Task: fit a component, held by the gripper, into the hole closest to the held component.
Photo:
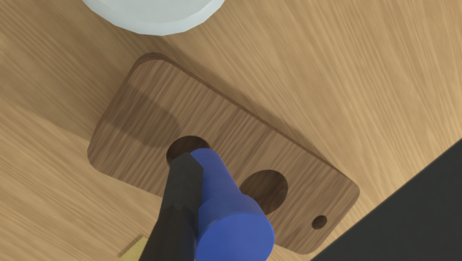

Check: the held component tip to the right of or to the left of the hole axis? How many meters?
right, 0.0041 m

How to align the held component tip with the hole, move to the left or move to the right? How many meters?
left, 0.0041 m

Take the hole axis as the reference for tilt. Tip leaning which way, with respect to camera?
Away from the camera.

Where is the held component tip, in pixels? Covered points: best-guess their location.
(202, 165)

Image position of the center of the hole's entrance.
(189, 156)

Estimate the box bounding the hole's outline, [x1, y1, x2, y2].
[166, 136, 211, 176]

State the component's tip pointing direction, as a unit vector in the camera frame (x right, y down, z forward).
[-0.27, -0.32, 0.91]

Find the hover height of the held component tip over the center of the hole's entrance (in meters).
0.0109 m

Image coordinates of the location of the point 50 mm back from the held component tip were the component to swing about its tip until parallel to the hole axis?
(234, 245)

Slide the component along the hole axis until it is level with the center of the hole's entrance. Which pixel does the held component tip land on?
(197, 155)
